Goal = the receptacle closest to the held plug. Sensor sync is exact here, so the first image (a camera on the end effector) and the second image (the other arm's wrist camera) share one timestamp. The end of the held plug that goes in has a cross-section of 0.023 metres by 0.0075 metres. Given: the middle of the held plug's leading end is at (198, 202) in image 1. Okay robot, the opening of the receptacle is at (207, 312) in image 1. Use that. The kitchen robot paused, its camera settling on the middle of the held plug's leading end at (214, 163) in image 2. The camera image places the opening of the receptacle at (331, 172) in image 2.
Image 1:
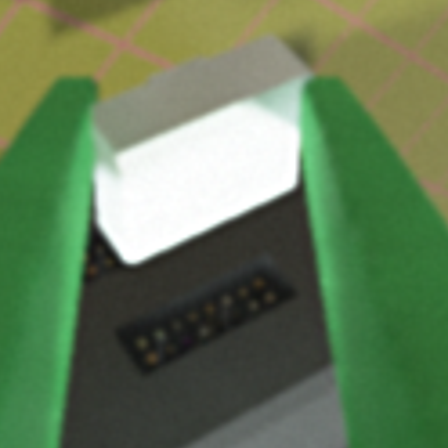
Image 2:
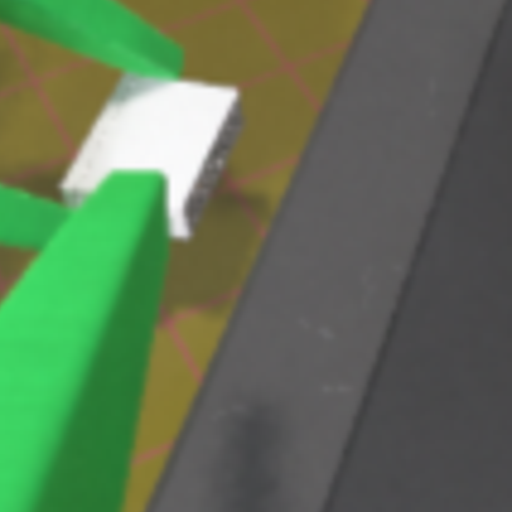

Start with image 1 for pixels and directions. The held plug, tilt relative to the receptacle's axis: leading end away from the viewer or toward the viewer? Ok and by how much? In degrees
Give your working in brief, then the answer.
If it were straight, the held plug would be seen about 41° from end-on
It's seen about 42° from end-on
Its tail end leans 42 - 41 = 1° away from the viewer, so its leading end points toward the viewer
=> toward, 1°
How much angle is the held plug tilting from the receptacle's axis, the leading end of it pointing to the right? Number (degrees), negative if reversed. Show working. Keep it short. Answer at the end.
Leading end at (198, 202)
10 mm back along its center line: (198, 142)
If it were straight, that would be at (200, 143)
The difference has a component of 2.0 px to the left
At about 8.9 px/mm, that's 2.0 / 8.9 = 0.2 mm
Its tail end leans asin(0.2 / 10) = 1° that way, so its leading end points to the right
=> +1
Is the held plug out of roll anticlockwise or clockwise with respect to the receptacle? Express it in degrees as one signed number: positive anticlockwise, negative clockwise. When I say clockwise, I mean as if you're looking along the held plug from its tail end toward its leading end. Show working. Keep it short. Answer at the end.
Across its leading end, its midline runs from (112, 242) to (278, 165)
Matched to the receptacle, that would run from (112, 242) to (278, 165)
So it's rolled about 0°
=> 0
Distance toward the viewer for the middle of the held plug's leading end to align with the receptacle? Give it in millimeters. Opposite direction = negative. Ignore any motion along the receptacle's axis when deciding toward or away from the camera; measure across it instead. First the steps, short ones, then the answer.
Image 1: leading end at (198, 202), receptacle at (207, 312)
Image 2: leading end at (214, 163), receptacle at (331, 172)
Let g be the gap along the axis, d the offset away from image 1's camera, and s the offset to the right in image 1
s ≈ -1.7 mm
In image 1 it looks 12.4 mm out along the axis: 0.58 g + 0.81 d + 0.01 s = 12.4
In image 2 it looks 16.7 mm out along the axis: 0.97 g - 0.25 d - 0.02 s = 16.7
Solving: g = 17.8 mm, d = 2.6 mm
=> +2.6
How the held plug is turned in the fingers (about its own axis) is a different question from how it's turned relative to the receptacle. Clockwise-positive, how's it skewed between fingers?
-32°
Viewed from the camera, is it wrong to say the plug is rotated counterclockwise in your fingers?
No
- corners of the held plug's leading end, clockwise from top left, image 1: (97, 221), (261, 147), (296, 185), (128, 264)
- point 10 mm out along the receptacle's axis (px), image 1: (210, 262)
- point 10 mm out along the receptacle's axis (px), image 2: (263, 159)
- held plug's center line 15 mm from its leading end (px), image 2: (118, 146)
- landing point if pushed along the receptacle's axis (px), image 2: (333, 186)
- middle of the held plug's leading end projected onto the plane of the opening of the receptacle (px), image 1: (195, 295)
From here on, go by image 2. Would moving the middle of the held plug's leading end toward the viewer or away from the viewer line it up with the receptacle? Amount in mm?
toward, 2.3 mm
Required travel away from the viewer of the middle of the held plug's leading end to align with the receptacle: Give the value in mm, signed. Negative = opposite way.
-2.3
